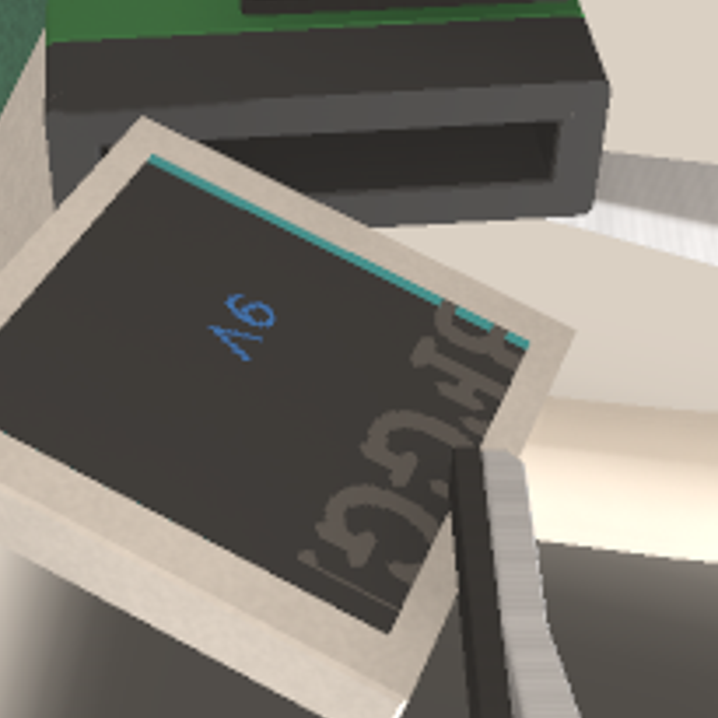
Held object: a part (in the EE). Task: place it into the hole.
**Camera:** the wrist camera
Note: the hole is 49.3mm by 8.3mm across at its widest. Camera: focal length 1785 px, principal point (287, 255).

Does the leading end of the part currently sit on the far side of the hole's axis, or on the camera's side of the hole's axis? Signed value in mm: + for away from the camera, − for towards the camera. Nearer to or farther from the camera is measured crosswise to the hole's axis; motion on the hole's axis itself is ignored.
-3.4
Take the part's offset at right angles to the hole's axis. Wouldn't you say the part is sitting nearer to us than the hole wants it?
Yes
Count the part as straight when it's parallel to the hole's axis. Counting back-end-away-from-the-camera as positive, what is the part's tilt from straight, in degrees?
-10 degrees
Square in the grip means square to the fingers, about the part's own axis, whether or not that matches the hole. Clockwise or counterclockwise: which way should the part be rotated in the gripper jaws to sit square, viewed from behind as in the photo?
Counterclockwise
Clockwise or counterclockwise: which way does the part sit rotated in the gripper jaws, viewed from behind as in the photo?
Clockwise
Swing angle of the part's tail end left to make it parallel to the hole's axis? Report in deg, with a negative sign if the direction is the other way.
-27
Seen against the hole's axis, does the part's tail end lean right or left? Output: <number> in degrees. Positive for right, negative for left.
-27
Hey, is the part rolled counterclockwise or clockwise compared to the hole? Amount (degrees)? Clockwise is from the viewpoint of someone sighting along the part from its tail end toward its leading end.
Clockwise, 15 deg
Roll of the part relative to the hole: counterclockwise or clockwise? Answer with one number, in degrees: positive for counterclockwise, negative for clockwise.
-15
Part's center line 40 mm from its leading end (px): (174, 504)
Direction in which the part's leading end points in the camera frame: [0.38, -0.55, 0.74]
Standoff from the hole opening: 16.7 mm
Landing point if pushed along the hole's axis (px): (329, 140)
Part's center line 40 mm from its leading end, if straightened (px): (402, 561)
